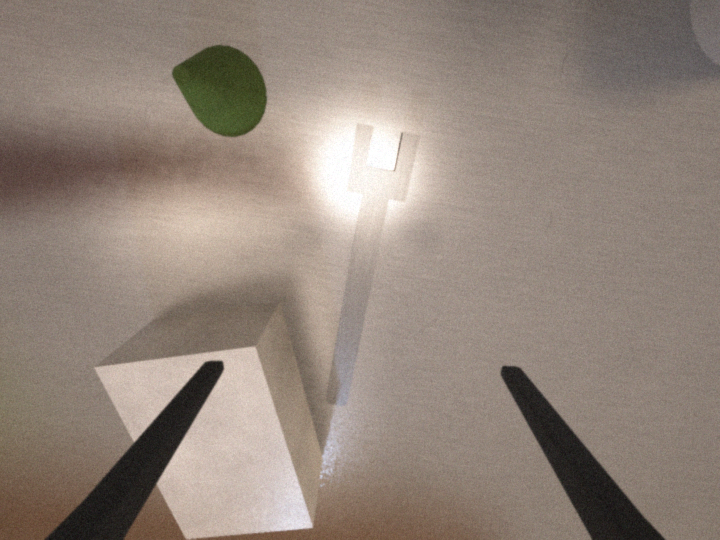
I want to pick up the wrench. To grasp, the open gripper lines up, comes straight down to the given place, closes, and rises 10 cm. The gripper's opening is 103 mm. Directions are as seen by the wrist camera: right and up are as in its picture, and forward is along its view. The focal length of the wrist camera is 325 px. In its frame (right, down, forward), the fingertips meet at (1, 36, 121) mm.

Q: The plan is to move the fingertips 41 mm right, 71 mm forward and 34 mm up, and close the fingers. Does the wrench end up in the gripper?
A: Yes
